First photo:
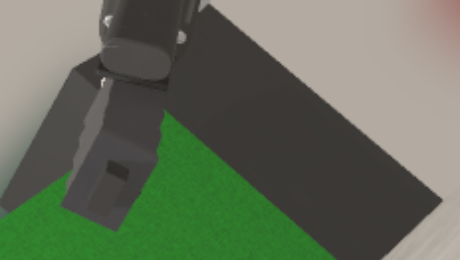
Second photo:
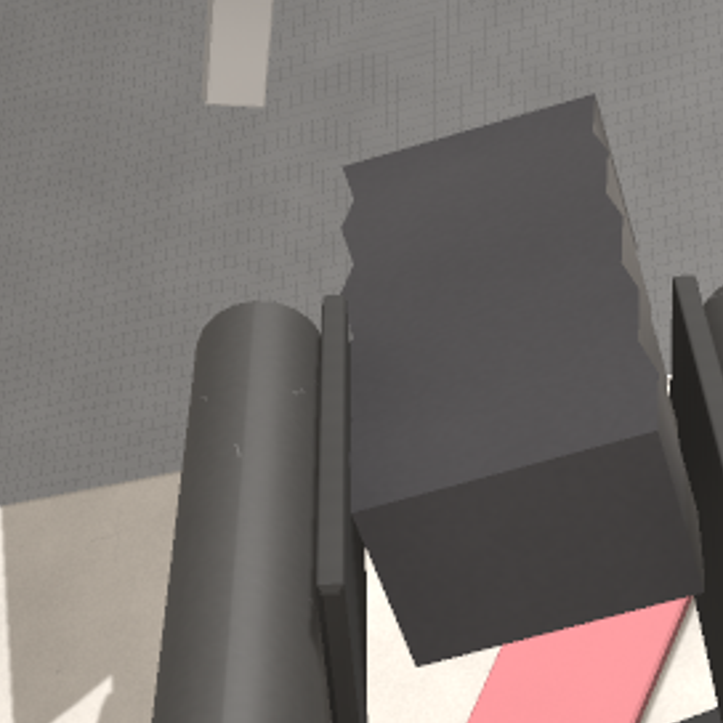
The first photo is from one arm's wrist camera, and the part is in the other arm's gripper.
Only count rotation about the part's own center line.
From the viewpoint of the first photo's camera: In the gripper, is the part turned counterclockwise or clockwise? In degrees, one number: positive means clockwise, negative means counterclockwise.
14
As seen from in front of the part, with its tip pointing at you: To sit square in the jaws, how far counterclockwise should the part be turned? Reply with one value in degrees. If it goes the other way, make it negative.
14
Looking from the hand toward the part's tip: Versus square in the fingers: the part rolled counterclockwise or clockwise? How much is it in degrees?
counterclockwise, 14°
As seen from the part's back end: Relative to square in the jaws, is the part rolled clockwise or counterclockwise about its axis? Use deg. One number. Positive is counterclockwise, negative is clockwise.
14
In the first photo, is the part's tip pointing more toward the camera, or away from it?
toward
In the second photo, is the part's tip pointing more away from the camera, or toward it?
away
